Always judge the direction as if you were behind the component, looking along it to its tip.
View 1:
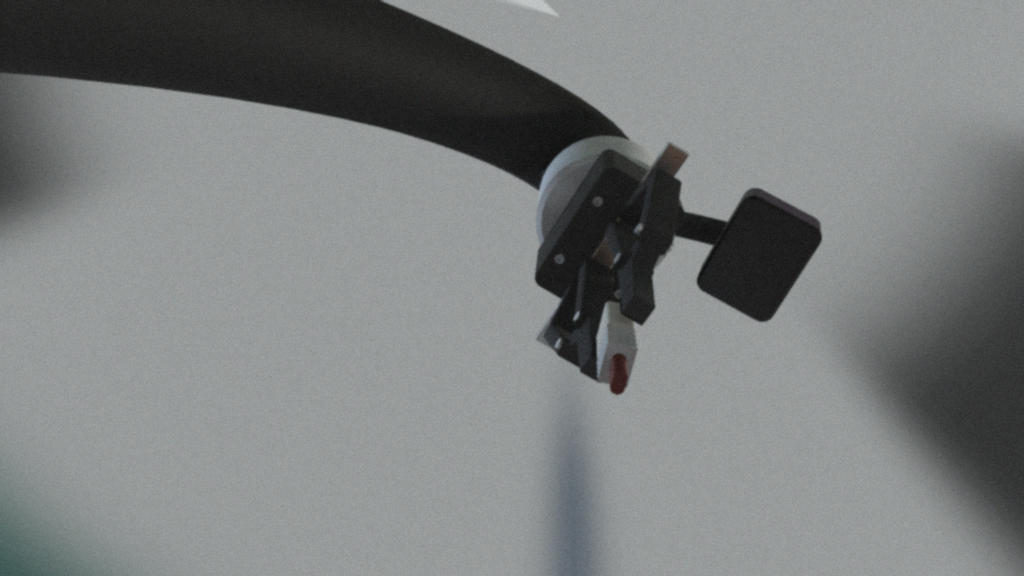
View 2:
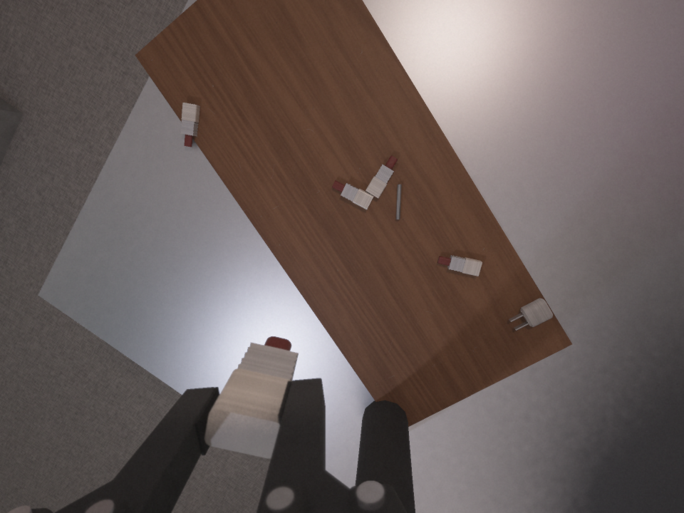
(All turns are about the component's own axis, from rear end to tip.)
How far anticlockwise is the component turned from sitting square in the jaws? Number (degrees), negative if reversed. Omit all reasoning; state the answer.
-19
